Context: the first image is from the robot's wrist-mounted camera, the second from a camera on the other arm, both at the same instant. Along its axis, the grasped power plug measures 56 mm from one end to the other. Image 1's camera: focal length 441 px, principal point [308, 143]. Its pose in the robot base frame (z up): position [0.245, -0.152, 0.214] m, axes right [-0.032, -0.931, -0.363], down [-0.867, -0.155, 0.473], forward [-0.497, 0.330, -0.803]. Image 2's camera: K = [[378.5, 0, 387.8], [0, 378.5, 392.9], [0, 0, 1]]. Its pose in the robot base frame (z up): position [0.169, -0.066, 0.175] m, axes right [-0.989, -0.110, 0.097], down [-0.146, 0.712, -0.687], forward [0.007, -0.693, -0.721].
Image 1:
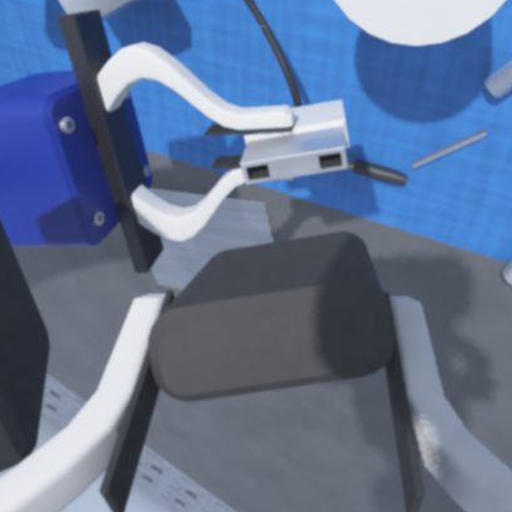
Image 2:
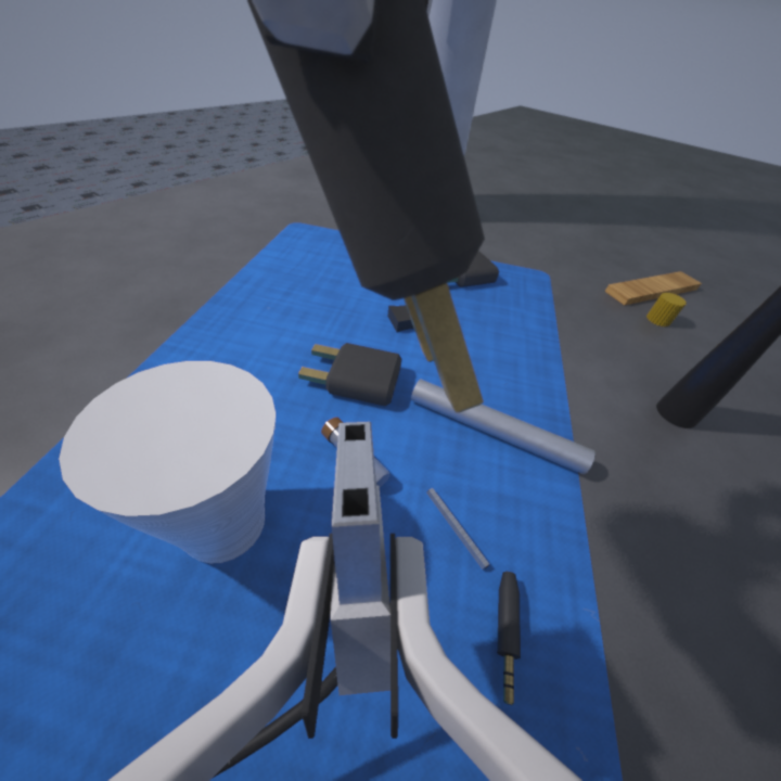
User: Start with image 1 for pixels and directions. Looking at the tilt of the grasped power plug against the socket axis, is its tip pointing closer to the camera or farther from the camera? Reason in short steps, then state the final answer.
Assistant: If it were straight, the grasped power plug would be seen about 36° from end-on
It's seen about 16° from end-on
Its tail end leans 36 - 16 = 20° closer to the camera, so its tip points farther from the camera
Final answer: farther
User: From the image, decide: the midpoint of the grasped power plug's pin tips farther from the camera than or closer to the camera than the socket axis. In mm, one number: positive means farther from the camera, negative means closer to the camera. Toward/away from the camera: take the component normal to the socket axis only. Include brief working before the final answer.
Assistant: Image 1: tip at [294, 249], socket at [294, 166]
Image 2: tip at [447, 374], socket at [355, 462]
Let g be the gap along the axis, d the offset away from image 1's camera, and s the offset to the right in image 1
s ≈ 2.3 mm
In image 1 it looks 22.5 mm out along the axis: 0.42 g + 0.91 d - 0.02 s = 22.5
In image 2 it looks 13.4 mm out along the axis: 0.81 g - 0.18 d + 0.55 s = 13.4
Solving: g = 18.6 mm, d = 16.2 mm
Final answer: 16.2
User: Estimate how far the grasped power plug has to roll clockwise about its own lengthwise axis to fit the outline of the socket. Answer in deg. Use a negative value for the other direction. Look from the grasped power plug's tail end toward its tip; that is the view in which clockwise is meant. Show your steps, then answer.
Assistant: Across its tip, its midline runs from [243, 257] to [345, 241]
Matched to the socket, that would run from [243, 257] to [345, 241]
So it's rolled about 0°
Final answer: 0
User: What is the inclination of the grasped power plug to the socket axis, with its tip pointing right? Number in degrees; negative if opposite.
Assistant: 3
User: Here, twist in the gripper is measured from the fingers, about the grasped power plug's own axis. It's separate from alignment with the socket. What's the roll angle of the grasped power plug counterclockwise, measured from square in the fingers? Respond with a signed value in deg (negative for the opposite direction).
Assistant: 10
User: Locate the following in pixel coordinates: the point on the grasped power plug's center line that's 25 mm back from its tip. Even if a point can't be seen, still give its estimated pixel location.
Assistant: [285, 280]
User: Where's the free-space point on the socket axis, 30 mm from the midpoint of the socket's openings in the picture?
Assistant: [287, 220]
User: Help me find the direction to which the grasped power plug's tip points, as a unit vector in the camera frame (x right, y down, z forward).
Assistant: [0.04, -0.03, 1.00]
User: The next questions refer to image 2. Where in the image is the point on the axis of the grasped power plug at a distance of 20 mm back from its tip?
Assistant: [407, 256]
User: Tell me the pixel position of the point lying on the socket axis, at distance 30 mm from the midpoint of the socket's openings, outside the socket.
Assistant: [346, 304]
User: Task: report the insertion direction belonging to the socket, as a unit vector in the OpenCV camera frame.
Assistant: [0.01, 0.90, 0.43]
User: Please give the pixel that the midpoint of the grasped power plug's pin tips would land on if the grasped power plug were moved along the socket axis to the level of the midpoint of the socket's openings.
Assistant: [441, 464]
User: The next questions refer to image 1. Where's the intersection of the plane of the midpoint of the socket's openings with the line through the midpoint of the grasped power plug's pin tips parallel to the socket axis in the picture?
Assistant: [297, 214]
